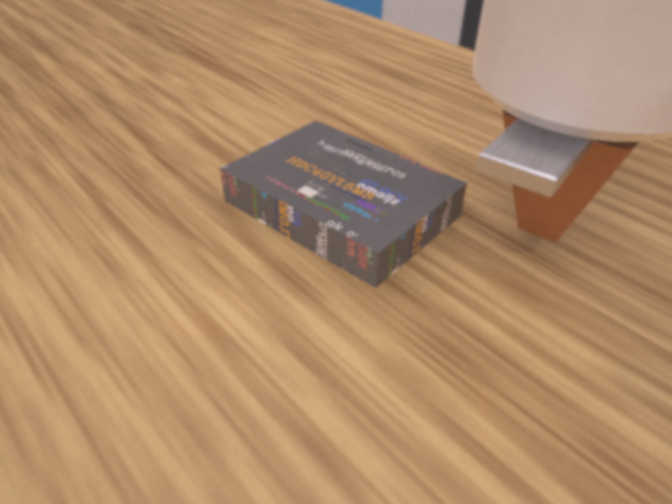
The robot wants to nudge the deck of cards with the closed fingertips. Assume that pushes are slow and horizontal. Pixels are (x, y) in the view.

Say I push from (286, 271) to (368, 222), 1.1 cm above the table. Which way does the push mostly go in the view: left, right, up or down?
right

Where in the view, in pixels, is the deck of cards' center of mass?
(341, 192)

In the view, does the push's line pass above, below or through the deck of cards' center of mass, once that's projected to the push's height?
Below it

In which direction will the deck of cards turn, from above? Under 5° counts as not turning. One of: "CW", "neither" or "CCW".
CCW
